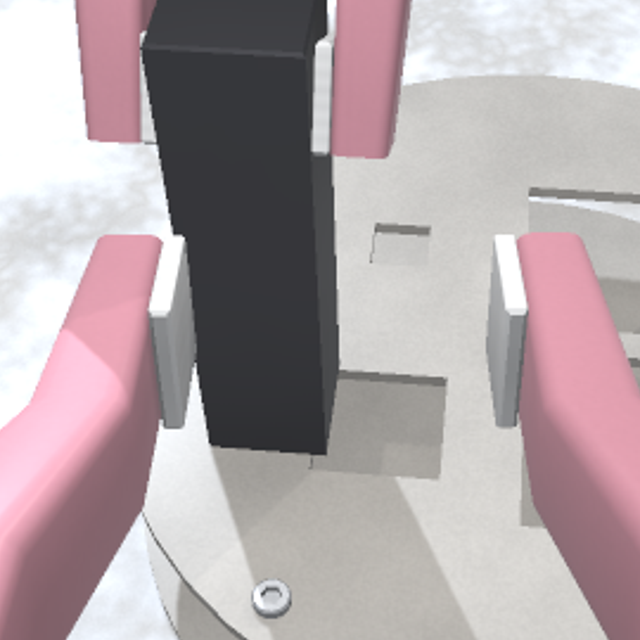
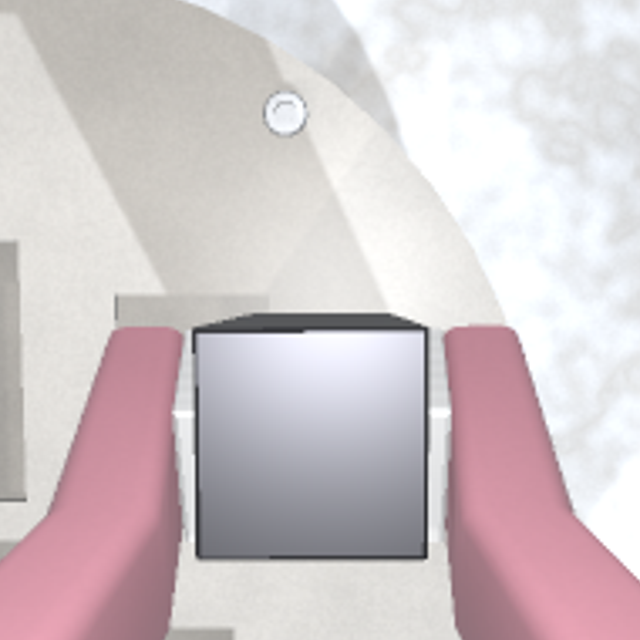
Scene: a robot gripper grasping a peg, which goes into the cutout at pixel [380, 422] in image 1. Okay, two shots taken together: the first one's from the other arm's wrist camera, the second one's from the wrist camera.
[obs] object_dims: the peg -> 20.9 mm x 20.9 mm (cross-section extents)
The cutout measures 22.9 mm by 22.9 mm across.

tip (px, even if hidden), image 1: x=276, y=405
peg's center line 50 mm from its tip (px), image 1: x=256, y=206
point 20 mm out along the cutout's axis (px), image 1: x=380, y=351
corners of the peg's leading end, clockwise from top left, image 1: x=231, y=359, x=337, y=367, x=324, y=455, x=212, y=446
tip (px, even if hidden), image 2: x=321, y=383
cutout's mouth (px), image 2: x=193, y=372
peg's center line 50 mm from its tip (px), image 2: x=316, y=411
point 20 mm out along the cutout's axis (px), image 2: x=178, y=380
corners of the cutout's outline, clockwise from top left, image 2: x=114, y=295, x=268, y=294, x=270, y=447, x=118, y=448
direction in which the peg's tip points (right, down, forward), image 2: [0.00, -0.13, 0.99]
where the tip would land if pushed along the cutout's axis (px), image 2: x=321, y=383
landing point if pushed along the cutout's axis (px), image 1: x=276, y=406
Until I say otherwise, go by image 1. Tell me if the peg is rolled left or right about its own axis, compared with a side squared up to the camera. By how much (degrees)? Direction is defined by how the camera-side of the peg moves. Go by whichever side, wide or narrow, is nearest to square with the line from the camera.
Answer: left, 13°
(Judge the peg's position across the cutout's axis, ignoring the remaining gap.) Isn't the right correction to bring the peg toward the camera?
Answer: Yes
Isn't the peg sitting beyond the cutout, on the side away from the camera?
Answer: Yes
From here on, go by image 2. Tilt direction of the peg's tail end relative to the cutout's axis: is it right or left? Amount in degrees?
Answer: 0°
